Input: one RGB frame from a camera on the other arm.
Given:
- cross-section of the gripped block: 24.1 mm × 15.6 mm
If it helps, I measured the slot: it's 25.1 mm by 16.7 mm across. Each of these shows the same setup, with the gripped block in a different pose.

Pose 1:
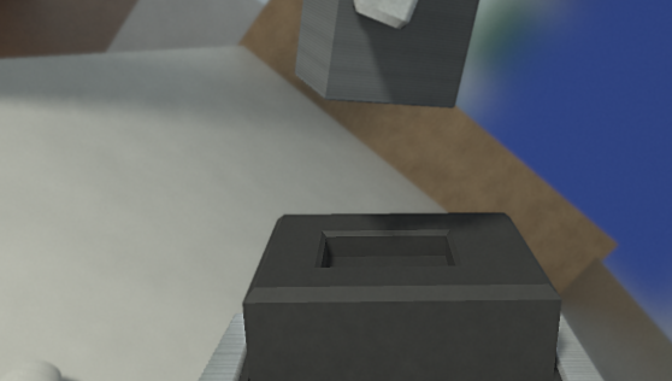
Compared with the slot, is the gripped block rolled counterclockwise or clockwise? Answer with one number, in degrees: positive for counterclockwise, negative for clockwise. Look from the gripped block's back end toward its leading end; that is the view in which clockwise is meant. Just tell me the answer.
24
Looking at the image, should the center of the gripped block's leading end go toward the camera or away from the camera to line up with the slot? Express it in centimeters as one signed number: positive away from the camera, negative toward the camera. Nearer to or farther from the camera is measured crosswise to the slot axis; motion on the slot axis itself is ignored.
0.25
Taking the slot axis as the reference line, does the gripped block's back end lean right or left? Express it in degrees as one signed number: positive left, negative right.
-10
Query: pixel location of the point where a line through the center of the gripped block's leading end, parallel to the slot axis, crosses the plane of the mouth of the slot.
(375, 252)
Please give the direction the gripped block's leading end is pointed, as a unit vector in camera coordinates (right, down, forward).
[-0.17, 0.89, 0.43]

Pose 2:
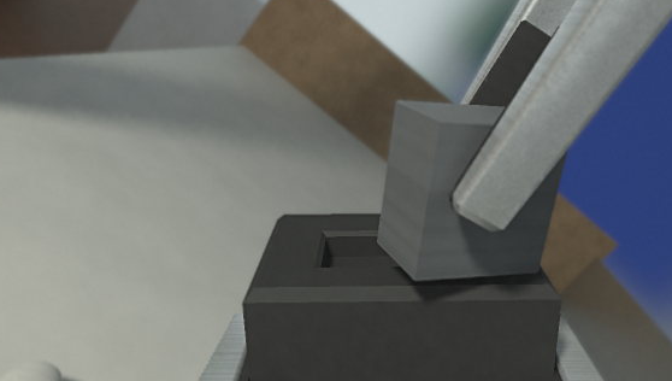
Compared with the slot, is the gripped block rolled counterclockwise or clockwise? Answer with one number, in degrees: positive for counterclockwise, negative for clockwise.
22
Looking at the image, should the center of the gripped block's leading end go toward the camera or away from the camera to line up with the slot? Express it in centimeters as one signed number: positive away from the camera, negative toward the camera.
1.11
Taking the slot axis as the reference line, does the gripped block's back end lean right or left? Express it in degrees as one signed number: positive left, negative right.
-7
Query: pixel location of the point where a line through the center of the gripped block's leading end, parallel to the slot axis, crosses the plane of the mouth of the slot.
(455, 272)
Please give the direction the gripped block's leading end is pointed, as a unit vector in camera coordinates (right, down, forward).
[-0.12, 0.93, 0.36]

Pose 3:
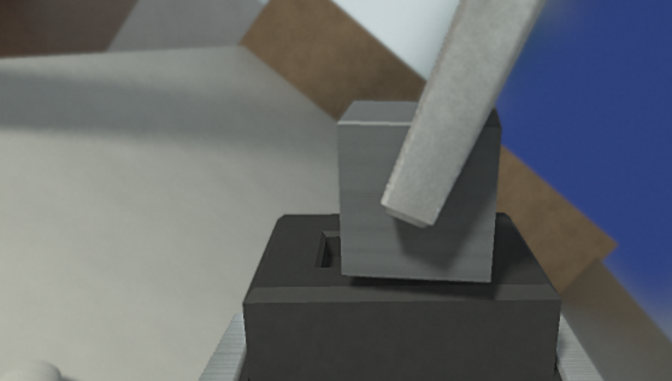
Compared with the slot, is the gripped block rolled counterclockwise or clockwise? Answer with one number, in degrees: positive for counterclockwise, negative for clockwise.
-7
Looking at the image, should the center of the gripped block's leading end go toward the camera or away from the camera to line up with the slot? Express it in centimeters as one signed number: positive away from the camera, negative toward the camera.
1.32
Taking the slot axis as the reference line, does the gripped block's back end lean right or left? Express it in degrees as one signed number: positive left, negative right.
0
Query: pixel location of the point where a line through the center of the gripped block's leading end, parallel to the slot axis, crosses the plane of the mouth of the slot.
(417, 276)
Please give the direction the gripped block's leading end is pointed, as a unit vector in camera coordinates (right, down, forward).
[0.01, 0.91, 0.41]

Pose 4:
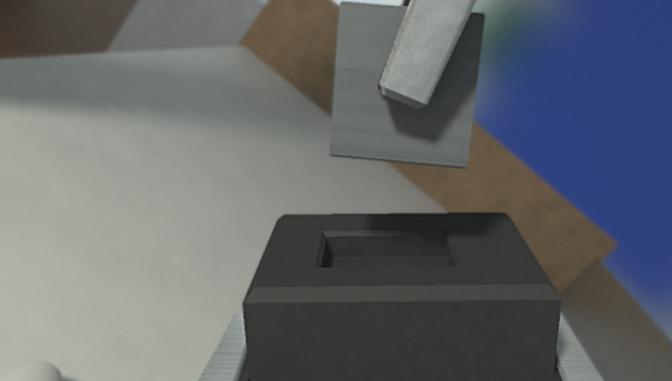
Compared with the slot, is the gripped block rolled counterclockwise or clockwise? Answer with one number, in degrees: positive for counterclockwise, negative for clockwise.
-4
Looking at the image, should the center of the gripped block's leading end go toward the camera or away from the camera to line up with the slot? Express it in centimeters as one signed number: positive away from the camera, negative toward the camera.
-0.06
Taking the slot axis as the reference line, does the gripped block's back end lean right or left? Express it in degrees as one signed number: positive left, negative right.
-5
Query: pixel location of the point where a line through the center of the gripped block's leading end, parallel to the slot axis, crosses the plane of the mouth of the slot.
(398, 246)
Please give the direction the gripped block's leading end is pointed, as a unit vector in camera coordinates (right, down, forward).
[-0.09, 0.97, 0.23]

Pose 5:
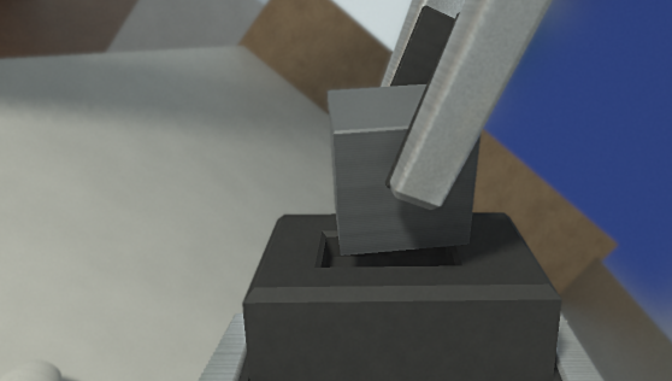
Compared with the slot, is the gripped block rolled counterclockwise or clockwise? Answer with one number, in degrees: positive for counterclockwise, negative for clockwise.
6
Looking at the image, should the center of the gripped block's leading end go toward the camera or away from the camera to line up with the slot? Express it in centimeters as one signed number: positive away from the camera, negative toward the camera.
-0.10
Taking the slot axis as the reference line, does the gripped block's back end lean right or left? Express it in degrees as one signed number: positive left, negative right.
0
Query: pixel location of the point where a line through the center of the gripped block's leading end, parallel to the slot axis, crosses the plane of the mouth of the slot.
(398, 245)
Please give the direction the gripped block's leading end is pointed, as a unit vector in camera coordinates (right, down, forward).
[0.01, 0.78, 0.62]

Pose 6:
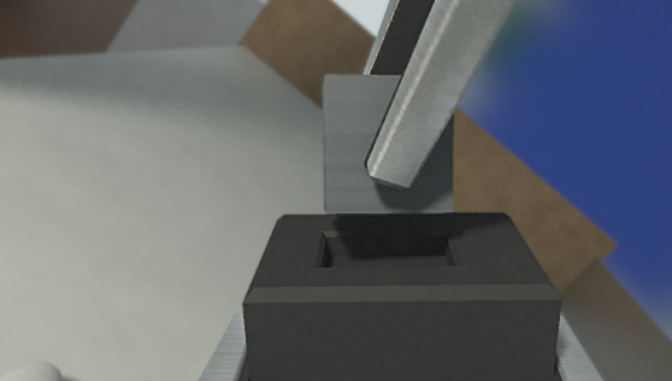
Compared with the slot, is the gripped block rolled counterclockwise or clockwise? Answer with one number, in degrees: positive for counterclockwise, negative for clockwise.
6
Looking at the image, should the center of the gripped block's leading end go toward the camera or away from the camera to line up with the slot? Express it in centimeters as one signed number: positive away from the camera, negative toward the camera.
-0.50
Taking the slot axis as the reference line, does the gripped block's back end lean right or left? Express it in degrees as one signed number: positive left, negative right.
0
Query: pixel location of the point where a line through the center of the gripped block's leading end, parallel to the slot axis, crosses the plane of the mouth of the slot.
(385, 237)
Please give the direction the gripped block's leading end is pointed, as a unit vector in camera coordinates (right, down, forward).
[0.00, 0.99, 0.11]

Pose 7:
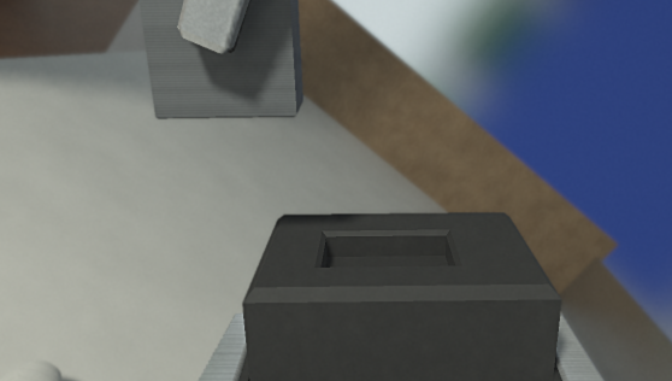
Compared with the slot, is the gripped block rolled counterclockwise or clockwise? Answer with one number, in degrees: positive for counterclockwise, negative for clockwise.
2
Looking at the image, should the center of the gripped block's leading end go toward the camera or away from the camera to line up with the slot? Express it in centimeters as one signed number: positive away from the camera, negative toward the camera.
-0.51
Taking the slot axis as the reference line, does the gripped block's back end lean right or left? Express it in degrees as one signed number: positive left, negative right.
0
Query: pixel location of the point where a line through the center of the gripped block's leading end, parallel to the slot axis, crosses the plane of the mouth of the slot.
(247, 244)
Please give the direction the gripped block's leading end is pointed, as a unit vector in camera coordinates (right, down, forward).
[0.01, 0.93, 0.37]

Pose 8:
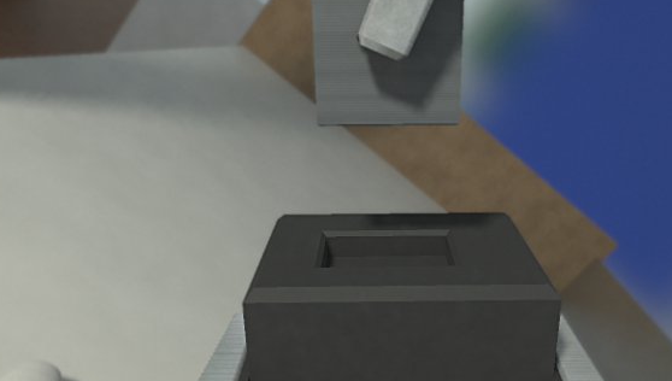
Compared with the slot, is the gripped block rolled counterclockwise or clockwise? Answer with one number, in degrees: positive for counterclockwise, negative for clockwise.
0
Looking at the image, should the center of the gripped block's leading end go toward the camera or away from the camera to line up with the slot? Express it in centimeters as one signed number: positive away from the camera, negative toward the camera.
0.00
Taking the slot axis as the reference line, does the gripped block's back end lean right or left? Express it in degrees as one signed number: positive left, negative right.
0
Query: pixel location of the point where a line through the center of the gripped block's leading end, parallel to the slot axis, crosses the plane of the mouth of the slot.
(387, 247)
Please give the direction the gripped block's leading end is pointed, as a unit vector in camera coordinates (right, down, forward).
[0.01, 0.93, 0.37]
